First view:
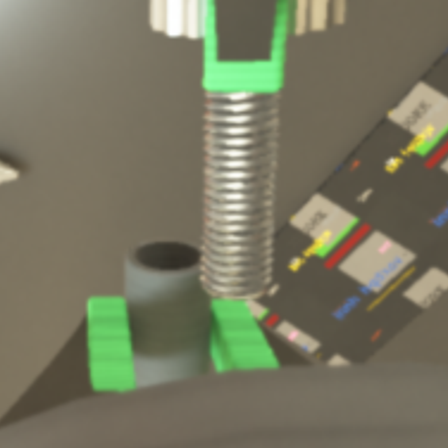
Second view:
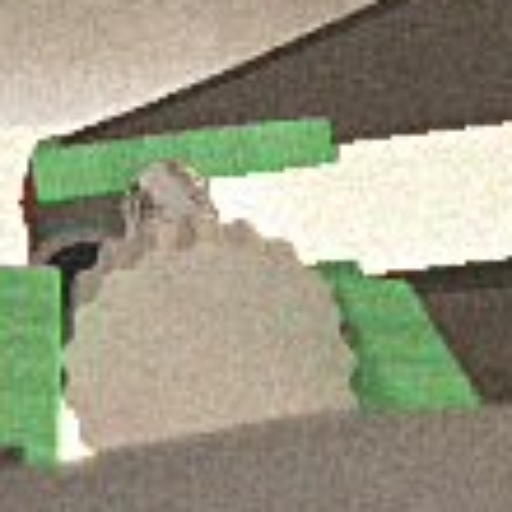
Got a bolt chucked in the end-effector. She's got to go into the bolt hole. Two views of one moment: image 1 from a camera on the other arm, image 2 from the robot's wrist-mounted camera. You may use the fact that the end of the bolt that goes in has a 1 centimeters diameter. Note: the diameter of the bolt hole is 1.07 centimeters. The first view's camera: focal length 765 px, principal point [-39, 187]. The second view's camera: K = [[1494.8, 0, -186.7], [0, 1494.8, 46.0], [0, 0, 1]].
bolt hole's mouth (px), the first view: [167, 255]
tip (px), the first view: [234, 285]
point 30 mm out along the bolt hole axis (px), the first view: [167, 76]
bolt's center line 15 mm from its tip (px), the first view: [238, 192]
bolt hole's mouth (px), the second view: [86, 285]
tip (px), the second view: [166, 198]
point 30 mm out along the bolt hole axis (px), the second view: [90, 402]
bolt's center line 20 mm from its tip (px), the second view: [180, 262]
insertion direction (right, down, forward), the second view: [0.16, -0.22, 0.96]
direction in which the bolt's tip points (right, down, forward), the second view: [0.16, -0.22, 0.96]
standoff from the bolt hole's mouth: 0.2 mm
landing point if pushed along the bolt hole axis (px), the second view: [166, 198]
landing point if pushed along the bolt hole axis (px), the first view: [234, 286]
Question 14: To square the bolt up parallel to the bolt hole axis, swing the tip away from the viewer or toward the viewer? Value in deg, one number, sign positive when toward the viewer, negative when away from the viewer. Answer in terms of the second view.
0
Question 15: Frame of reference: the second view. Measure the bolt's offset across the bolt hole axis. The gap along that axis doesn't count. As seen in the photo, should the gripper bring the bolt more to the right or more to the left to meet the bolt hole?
It should bring it more to the left.
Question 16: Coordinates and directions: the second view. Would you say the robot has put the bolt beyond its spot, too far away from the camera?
No
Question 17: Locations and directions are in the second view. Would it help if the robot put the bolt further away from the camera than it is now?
Yes
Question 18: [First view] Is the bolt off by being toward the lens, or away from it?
Toward the lens, 9.6 mm.
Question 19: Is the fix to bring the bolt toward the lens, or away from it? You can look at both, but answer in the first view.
Away from the lens, 9.6 mm.
